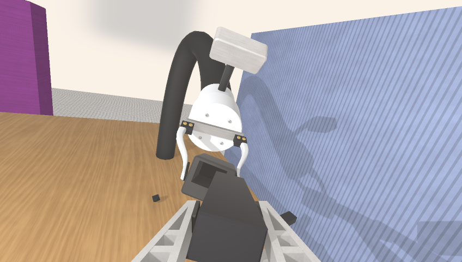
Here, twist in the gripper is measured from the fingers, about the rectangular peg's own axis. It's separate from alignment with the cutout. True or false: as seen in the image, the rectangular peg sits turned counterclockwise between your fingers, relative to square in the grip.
False
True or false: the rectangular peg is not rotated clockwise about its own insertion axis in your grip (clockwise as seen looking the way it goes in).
False
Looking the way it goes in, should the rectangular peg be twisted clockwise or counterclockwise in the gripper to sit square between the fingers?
It should be twisted counterclockwise in the gripper.
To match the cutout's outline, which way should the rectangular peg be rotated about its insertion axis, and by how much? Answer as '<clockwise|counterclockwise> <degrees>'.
clockwise 6
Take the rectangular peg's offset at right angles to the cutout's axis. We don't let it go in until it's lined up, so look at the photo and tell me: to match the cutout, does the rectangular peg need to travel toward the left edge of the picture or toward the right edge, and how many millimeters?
Toward the left edge, 17 mm
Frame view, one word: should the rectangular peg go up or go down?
up
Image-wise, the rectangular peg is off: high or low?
Low
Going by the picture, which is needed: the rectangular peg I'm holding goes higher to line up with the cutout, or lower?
higher
